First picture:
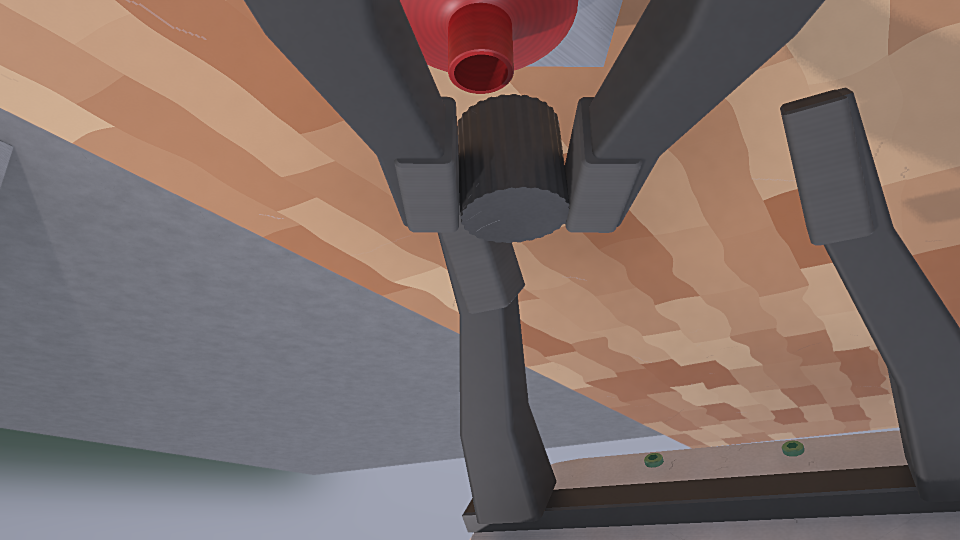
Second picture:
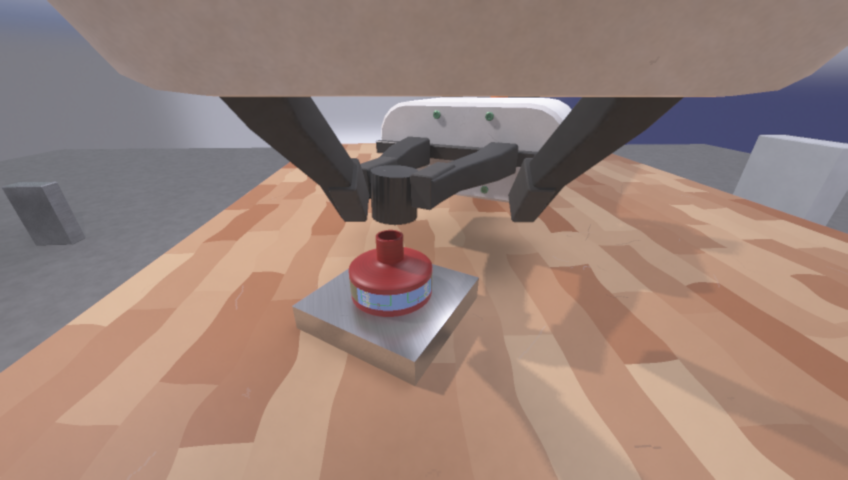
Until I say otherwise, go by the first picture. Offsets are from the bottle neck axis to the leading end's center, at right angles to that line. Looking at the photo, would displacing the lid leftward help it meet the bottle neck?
Yes
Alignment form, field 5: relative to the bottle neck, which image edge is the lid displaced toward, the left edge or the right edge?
Right edge
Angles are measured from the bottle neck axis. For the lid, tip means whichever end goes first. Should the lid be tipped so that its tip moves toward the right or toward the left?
Its tip should move toward the right.
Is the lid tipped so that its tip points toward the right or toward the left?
Its tip points toward the left.
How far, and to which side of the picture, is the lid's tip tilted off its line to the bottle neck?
2° to the left
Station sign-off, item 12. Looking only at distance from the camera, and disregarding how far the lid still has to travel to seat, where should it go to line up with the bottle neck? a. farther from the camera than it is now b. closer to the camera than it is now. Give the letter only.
b
